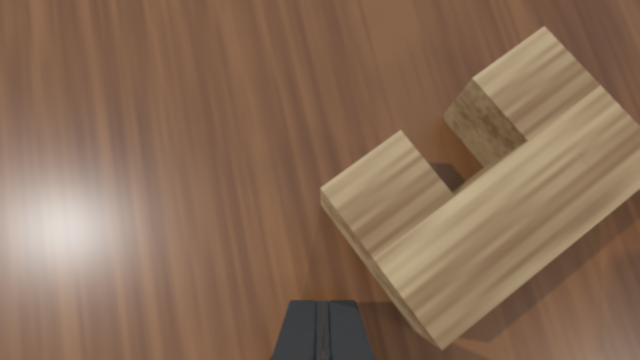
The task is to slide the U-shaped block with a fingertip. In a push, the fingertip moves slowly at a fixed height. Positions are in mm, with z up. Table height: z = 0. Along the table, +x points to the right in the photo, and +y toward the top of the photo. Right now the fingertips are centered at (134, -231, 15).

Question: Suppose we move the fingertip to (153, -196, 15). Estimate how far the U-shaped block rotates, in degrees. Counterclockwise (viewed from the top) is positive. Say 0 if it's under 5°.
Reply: -17
